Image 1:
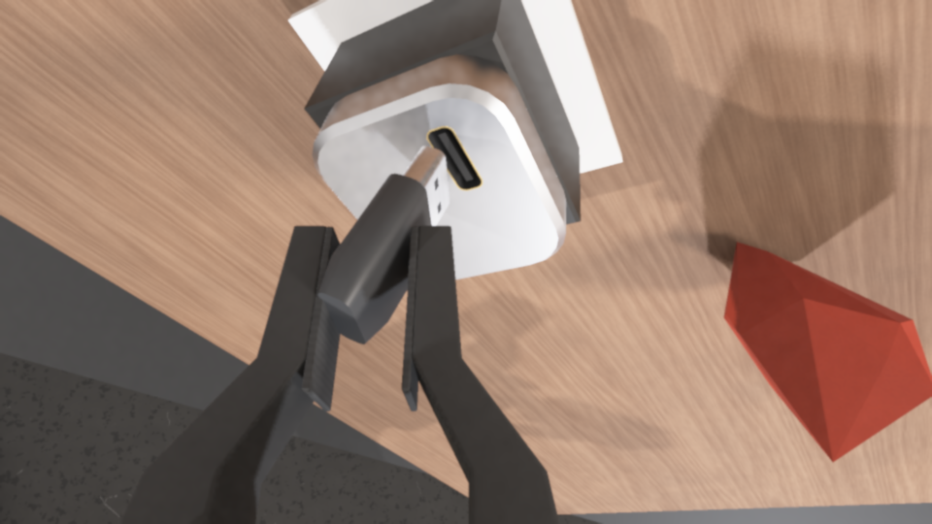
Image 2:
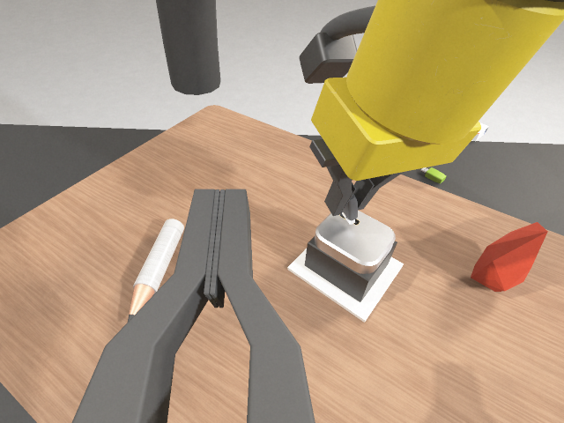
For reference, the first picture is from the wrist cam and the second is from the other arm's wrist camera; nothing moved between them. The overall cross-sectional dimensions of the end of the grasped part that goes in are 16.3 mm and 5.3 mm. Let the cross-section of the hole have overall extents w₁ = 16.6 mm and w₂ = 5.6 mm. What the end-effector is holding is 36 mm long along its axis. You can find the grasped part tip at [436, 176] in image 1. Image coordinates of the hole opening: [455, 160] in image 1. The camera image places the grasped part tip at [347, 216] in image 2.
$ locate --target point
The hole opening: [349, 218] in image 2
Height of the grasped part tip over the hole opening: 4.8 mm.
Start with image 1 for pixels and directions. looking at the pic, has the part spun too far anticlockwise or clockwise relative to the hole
clockwise

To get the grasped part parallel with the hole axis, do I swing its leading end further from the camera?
Yes

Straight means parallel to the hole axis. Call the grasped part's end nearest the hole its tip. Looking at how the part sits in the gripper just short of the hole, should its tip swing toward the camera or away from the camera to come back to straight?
Its tip should swing 10° away from the camera.

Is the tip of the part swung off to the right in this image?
Yes.

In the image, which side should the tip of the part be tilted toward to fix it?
Left

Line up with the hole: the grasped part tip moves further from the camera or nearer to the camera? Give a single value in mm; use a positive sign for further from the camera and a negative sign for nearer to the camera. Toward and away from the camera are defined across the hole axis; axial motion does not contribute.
-1.3

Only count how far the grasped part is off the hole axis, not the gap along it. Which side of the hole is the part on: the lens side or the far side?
the far side

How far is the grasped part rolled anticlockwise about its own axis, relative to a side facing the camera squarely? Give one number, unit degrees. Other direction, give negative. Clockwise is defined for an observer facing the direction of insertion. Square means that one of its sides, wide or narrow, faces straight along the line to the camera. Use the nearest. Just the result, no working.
26
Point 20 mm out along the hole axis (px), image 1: [440, 229]
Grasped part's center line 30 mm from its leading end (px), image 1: [360, 293]
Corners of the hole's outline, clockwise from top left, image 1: [424, 133], [449, 125], [484, 185], [461, 191]
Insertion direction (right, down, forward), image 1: [0.12, -0.76, 0.64]
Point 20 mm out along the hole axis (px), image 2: [354, 200]
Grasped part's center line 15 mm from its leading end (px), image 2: [346, 206]
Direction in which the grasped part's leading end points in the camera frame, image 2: [0.20, 0.52, 0.83]
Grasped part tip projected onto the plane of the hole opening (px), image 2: [346, 220]
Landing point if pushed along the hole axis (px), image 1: [440, 161]

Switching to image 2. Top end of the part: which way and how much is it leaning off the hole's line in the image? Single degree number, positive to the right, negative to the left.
-8°

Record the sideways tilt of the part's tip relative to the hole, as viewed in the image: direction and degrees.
Right, 8°
